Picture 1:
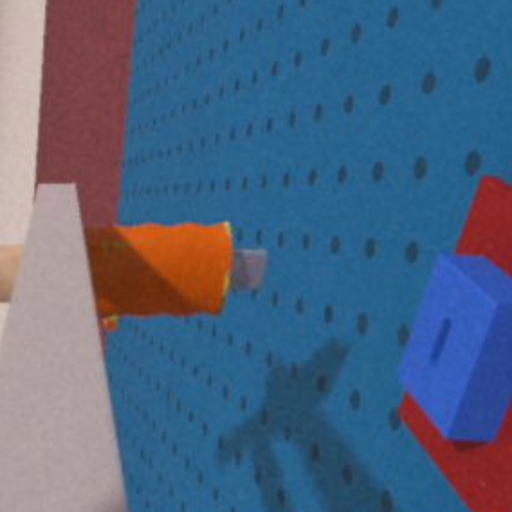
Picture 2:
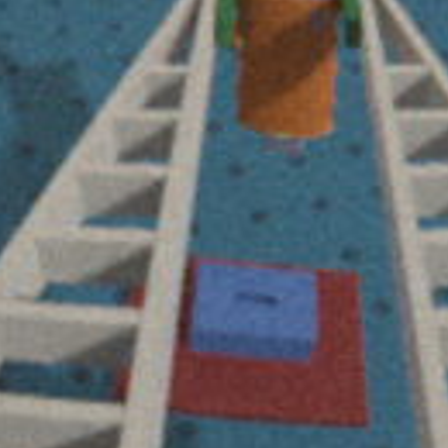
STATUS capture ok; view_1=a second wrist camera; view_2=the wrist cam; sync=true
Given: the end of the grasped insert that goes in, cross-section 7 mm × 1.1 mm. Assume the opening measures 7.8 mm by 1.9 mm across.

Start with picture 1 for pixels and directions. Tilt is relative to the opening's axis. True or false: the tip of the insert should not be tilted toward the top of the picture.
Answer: True

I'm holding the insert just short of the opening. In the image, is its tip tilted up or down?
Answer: Up

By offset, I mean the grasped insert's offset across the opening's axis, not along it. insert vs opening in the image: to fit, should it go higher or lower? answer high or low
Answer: low

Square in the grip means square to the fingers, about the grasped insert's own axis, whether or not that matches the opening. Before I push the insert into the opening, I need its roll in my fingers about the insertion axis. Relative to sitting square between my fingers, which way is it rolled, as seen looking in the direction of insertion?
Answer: Clockwise

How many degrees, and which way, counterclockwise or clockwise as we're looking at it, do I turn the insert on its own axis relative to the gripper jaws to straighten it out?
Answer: 9 degrees counterclockwise

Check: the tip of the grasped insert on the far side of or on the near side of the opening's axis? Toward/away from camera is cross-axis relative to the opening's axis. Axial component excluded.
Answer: far side

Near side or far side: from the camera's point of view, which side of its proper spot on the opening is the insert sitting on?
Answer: Far side

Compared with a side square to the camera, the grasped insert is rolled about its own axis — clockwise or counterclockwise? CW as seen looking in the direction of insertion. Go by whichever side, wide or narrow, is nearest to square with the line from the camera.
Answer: clockwise

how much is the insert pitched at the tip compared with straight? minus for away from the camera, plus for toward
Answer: +3°

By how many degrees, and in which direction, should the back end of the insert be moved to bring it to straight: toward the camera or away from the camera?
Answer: 3°, toward the camera
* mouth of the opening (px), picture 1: (439, 343)
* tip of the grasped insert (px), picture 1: (263, 269)
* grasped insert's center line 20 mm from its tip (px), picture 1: (132, 272)
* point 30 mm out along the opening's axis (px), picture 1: (231, 329)
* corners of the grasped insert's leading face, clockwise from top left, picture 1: (265, 248), (267, 252), (260, 289), (258, 285)
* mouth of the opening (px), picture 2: (255, 298)
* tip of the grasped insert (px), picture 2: (281, 150)
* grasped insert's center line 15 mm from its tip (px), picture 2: (284, 80)
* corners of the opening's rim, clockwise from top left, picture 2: (233, 292), (277, 296), (277, 305), (232, 300)
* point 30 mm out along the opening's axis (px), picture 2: (278, 176)
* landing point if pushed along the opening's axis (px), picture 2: (266, 231)
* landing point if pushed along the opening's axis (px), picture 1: (390, 279)
